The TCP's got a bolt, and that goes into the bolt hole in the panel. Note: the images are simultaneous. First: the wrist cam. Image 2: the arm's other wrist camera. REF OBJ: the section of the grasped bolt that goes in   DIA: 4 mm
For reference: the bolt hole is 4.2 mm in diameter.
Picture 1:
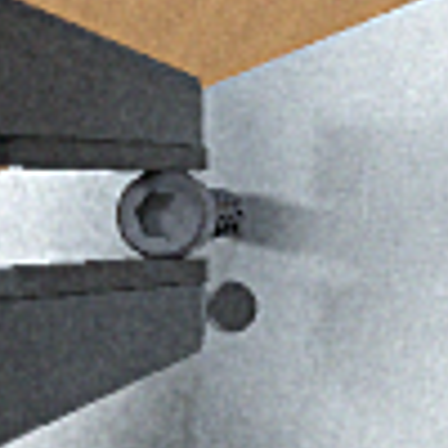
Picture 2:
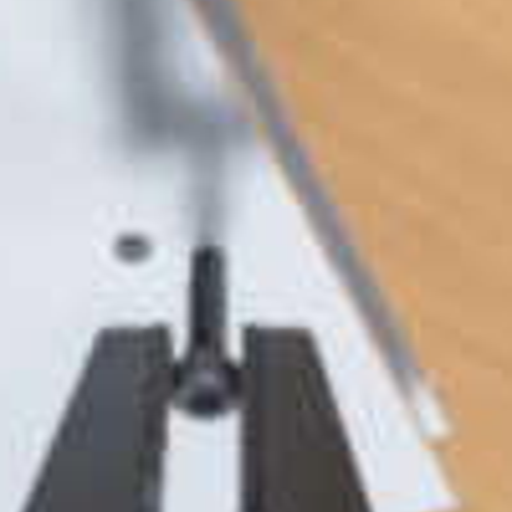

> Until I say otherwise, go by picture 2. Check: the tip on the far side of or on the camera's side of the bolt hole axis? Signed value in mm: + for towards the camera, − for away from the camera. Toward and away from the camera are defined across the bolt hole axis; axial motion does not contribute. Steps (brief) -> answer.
Tip at [208, 258], bolt hole at [132, 248]
Gap along the axis ≈ 1.9 mm
Pushed straight in, it lands at [209, 244]
Its miss has a component of 6.3 px towards the camera
Scale that way ≈ 7.49 px/mm
Offset = 6.3 / 7.49 = 0.8 mm
Final answer: 0.8

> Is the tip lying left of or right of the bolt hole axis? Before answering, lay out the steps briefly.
Tip at [208, 258], bolt hole at [132, 248]
Gap along the axis ≈ 1.9 mm
Pushed straight in, it lands at [209, 244]
Its miss has a component of 76.2 px right
Scale that way ≈ 10.26 px/mm
Offset = 76.2 / 10.26 = 7.4 mm
Final answer: right
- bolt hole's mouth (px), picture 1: [230, 307]
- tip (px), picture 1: [219, 213]
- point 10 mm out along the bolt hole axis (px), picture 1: [203, 313]
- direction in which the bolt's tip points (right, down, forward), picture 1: [-0.05, 0.01, 1.00]
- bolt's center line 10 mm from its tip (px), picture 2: [207, 331]
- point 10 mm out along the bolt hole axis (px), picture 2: [128, 321]
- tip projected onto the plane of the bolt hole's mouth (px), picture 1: [224, 213]
